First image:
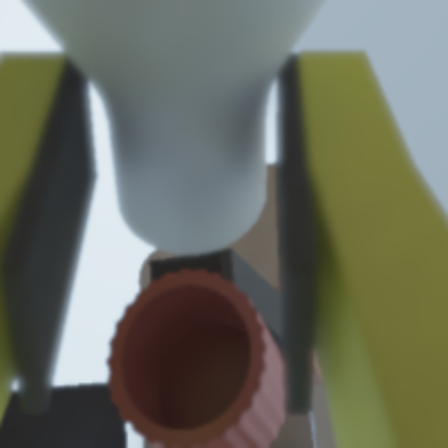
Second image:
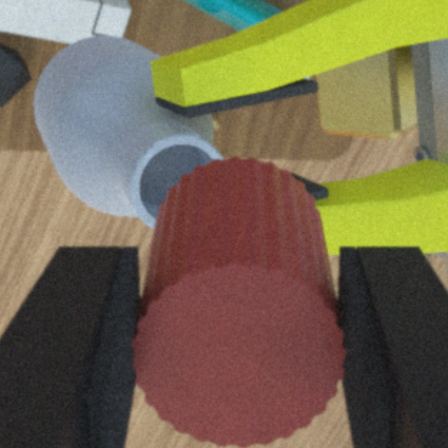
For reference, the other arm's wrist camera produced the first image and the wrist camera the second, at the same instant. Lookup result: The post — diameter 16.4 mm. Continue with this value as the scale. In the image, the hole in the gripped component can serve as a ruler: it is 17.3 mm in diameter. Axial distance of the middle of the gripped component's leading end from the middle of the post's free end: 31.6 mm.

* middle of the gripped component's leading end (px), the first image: (185, 354)
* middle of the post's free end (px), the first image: (191, 191)
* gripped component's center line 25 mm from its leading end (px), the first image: (218, 391)
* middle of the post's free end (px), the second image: (180, 185)
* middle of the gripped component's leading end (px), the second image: (238, 233)
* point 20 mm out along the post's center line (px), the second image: (214, 221)
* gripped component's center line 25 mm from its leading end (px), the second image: (238, 356)
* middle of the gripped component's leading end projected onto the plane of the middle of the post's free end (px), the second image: (180, 174)
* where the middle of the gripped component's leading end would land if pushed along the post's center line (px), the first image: (174, 192)
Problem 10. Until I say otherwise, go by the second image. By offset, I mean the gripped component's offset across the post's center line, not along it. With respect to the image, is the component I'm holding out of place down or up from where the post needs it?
up
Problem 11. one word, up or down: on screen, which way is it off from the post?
up
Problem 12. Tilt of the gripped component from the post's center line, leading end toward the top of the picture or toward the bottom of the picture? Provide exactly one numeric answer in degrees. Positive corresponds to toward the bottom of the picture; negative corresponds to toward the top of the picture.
-10
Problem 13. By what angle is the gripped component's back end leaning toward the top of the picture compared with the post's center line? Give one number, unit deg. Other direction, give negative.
-10
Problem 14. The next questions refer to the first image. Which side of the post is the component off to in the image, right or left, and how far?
Left, 2 mm
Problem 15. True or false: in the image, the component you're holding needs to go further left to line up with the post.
False
